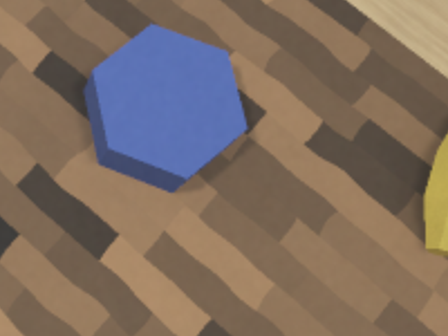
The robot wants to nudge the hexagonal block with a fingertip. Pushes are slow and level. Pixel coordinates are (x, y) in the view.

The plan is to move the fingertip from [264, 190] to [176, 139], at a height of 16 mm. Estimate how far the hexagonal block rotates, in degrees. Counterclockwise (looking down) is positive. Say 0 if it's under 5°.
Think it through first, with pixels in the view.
In the view, it goes mostly left.
The center of mass is at [162, 109].
The push's line passes below the center of mass.
Pushing left, below the center of mass, turns it clockwise.
Answer: -16
